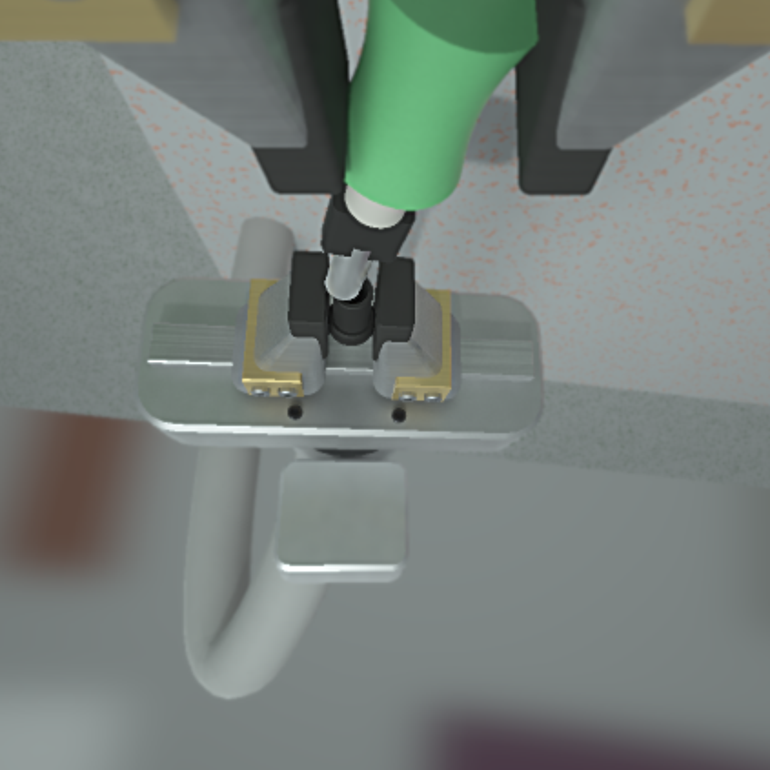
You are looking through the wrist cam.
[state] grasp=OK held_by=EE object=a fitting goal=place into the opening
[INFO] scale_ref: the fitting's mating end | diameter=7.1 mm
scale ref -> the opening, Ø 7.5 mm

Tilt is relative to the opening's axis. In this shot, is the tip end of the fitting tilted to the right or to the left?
It's tilted to the left.
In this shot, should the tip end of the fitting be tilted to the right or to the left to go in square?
It should be tilted to the right.
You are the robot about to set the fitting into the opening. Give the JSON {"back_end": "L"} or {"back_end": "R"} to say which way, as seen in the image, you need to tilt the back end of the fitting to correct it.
{"back_end": "L"}
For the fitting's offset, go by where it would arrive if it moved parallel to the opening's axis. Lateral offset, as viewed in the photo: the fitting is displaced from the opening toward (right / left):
Left
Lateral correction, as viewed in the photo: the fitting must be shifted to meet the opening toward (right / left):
Right
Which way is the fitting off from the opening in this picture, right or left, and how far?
Left, 2.3 mm
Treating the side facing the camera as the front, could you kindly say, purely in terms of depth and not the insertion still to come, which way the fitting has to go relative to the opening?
Toward the back
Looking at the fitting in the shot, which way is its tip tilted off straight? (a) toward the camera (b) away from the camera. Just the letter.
a
